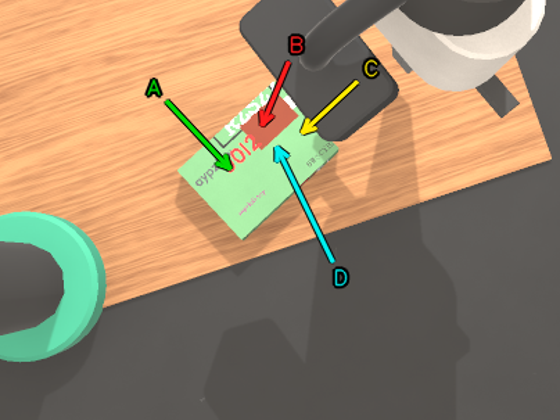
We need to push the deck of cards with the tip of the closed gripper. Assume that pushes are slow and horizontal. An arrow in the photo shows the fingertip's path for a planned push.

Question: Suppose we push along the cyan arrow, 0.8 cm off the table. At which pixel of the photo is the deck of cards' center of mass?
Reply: [259, 161]

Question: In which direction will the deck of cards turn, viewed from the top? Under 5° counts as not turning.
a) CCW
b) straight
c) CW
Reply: a
